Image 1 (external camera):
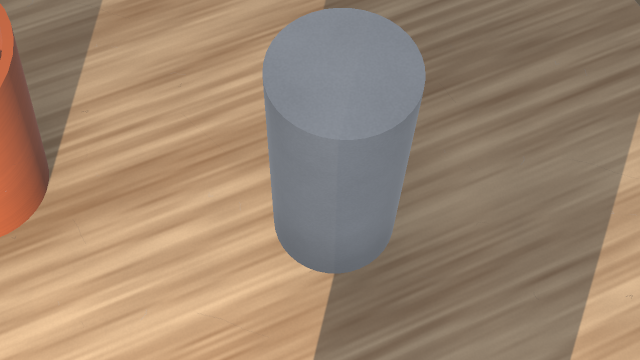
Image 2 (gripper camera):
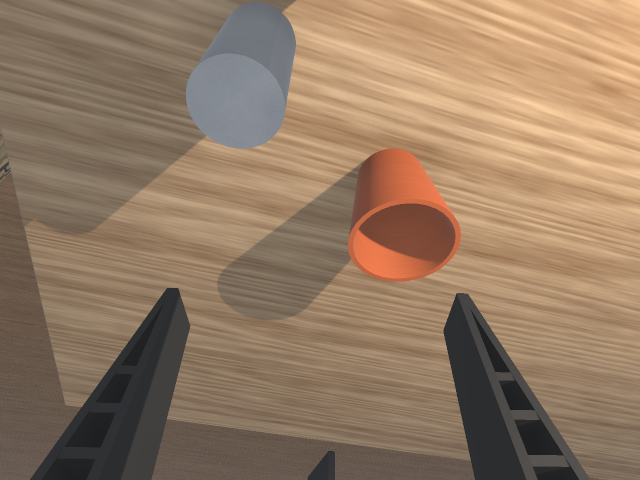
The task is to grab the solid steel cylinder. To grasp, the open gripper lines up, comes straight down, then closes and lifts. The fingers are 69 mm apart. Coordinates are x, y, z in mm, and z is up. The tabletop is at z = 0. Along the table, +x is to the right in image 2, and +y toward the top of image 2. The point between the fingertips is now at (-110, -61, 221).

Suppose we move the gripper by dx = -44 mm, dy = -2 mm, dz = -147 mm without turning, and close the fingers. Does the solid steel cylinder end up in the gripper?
Yes

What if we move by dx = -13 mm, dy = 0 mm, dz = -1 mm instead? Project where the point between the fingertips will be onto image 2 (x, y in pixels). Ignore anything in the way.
(267, 308)

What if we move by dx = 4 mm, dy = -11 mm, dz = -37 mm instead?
(330, 245)
